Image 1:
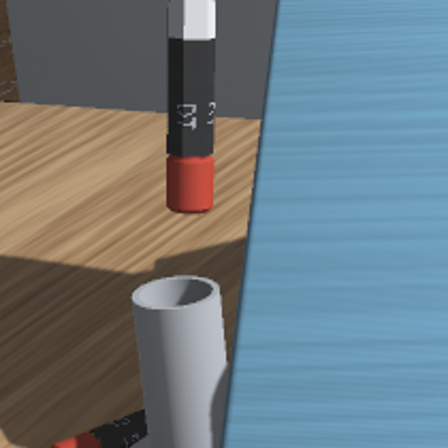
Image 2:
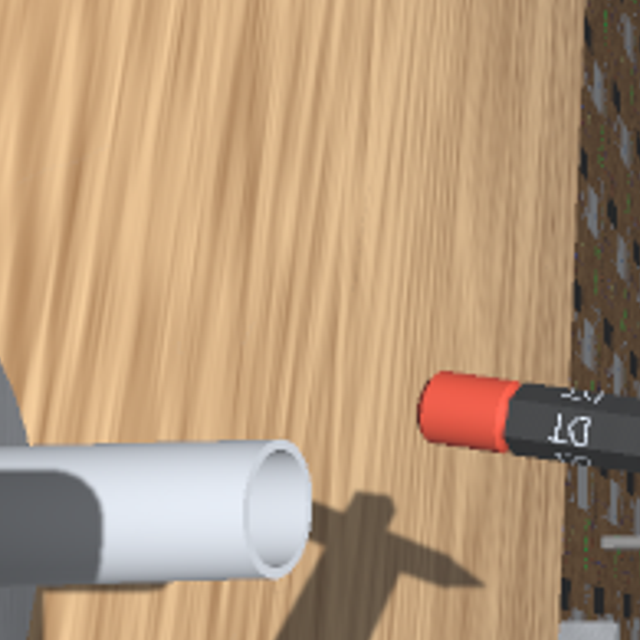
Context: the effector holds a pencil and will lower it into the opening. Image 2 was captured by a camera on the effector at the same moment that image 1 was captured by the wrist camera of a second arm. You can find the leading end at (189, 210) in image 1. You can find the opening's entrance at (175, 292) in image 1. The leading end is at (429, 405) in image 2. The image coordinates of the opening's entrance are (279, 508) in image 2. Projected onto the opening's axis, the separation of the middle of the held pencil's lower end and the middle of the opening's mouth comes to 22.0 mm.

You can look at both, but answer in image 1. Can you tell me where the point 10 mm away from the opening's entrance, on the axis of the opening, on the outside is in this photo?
(170, 245)
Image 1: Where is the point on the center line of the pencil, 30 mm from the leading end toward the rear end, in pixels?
(191, 50)
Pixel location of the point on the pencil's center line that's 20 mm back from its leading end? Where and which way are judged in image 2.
(593, 429)
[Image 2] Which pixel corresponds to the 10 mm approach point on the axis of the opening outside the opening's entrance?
(360, 506)
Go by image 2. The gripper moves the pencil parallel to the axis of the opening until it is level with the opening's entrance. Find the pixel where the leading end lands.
(243, 410)
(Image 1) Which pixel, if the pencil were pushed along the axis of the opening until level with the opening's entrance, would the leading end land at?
(200, 318)
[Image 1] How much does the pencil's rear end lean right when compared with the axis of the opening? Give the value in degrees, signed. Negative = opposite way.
6.3
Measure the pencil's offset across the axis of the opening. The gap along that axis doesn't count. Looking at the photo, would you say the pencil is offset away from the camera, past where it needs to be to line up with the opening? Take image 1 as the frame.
No
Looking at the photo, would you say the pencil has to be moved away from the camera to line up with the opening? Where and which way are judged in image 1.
Yes
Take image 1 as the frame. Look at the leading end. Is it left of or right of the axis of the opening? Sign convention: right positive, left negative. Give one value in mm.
4
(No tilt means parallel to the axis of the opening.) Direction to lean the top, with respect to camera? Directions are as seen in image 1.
Toward the camera.
